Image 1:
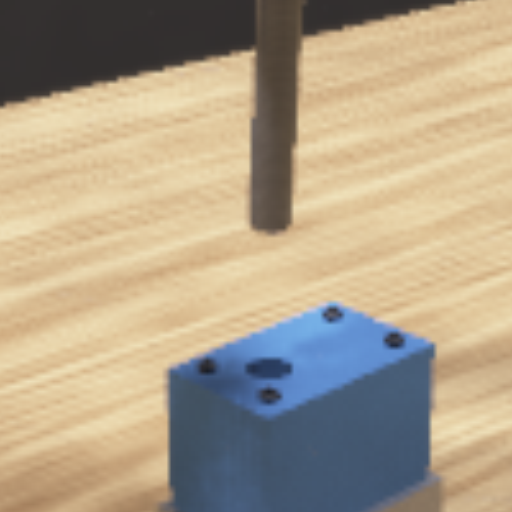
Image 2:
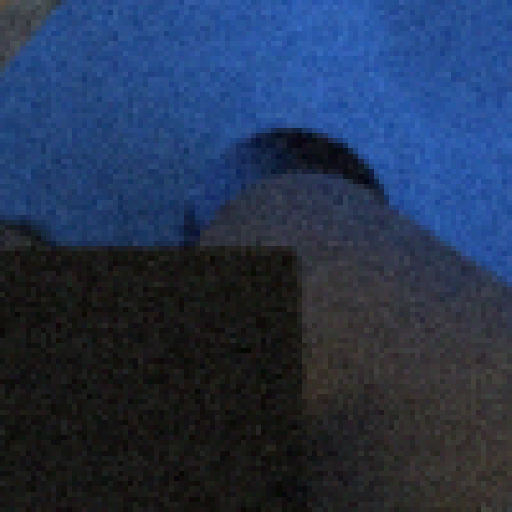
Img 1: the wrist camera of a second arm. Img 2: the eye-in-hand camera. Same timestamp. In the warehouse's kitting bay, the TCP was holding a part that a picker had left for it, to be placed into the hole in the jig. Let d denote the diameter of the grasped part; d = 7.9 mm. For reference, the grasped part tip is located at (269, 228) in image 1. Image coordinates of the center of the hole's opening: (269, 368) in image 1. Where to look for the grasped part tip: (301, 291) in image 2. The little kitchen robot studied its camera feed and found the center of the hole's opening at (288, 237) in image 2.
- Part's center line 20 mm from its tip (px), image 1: (274, 121)
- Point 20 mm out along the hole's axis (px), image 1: (269, 270)
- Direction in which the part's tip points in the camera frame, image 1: [-0.04, 0.90, 0.44]
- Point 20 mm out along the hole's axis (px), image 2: (299, 294)
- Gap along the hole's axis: 27.7 mm
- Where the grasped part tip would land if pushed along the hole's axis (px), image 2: (285, 212)
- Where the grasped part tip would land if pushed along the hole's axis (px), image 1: (269, 366)
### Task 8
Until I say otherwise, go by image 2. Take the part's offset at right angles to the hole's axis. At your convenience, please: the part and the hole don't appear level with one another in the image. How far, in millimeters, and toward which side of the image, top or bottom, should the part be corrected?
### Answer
Toward the bottom, 1.0 mm
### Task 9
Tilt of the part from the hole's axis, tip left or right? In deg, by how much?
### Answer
3° left
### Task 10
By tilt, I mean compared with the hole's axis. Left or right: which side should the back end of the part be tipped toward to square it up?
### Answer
Left
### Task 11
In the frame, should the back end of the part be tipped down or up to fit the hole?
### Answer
down
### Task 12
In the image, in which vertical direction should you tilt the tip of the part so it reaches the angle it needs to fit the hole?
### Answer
Up
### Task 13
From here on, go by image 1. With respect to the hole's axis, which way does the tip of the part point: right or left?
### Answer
Left
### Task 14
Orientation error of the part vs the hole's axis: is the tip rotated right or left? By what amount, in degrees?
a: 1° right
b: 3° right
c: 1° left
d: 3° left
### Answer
d
